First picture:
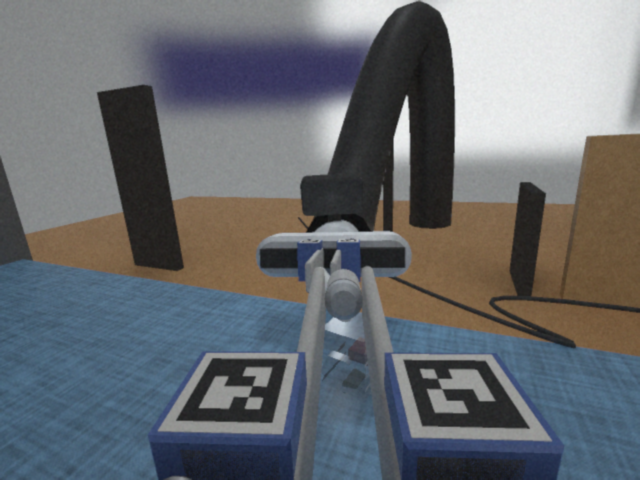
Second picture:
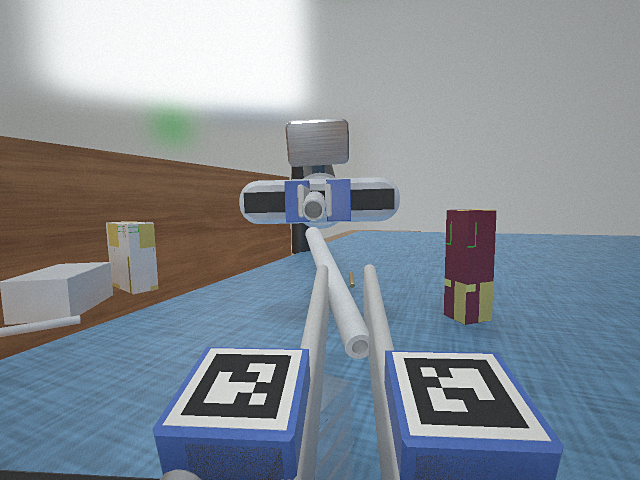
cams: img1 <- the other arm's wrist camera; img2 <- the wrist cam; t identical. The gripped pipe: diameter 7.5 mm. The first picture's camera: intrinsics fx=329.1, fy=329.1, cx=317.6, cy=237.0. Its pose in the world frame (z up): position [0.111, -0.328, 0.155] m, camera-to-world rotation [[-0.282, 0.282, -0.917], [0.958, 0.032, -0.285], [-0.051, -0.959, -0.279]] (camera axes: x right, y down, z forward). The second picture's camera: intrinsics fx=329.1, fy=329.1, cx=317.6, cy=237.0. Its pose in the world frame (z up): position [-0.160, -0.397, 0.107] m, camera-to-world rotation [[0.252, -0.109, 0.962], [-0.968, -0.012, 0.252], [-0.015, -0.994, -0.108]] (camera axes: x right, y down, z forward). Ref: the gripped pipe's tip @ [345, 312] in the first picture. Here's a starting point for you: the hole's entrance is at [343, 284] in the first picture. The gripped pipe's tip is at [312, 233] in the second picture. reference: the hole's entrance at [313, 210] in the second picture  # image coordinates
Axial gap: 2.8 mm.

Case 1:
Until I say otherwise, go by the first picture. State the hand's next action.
Swing the gripped pipe's back end 10° right, pivoting on its leading end. Move the gripped pipe 12 mm towards the camera. Then push it straight in.
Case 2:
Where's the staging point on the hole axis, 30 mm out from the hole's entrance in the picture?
[343, 269]
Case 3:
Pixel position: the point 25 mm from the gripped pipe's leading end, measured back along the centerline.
[335, 297]
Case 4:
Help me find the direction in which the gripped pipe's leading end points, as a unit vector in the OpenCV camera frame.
[0.10, 0.06, -0.99]
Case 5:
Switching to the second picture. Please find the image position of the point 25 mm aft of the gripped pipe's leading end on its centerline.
[320, 251]
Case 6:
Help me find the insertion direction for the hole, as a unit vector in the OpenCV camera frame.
[0.03, -0.30, 0.95]
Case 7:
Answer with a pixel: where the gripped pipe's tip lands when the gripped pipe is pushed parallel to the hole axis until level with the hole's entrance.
[313, 232]
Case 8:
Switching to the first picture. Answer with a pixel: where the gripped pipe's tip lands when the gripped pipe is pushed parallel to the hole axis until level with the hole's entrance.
[345, 315]
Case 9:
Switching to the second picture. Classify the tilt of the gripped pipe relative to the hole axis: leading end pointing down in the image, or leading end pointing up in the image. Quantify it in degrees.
1° up
